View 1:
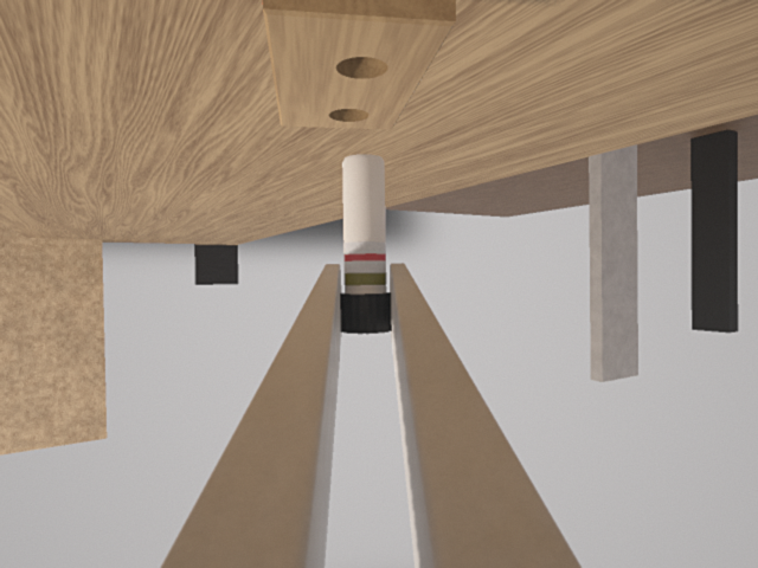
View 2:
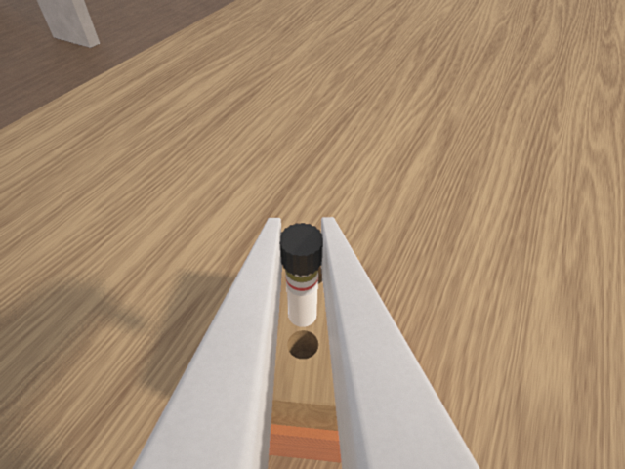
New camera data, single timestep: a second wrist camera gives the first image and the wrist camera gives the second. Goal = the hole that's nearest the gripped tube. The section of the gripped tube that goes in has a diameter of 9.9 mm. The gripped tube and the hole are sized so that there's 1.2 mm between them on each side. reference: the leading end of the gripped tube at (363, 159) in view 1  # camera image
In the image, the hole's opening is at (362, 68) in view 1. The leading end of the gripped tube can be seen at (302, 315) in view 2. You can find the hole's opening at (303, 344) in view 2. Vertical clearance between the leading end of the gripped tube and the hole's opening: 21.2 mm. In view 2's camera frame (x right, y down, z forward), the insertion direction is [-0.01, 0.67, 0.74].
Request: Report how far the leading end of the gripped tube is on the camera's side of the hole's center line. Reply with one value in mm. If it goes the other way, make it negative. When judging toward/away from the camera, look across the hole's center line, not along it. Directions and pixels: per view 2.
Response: -0.2
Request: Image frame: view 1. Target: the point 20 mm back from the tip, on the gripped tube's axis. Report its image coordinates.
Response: (364, 243)
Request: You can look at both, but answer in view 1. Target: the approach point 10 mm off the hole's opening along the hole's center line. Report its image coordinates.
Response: (362, 111)
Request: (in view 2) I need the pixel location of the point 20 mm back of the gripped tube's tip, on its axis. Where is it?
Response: (302, 282)
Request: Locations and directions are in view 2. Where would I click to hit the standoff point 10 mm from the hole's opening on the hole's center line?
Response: (302, 331)
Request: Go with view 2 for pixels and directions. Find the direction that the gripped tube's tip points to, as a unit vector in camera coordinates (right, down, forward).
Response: [-0.01, 0.67, 0.74]
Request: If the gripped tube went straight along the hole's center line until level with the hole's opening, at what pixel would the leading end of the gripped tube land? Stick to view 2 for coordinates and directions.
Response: (303, 343)
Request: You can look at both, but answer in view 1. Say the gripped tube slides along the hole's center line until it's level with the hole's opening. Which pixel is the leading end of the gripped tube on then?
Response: (362, 68)
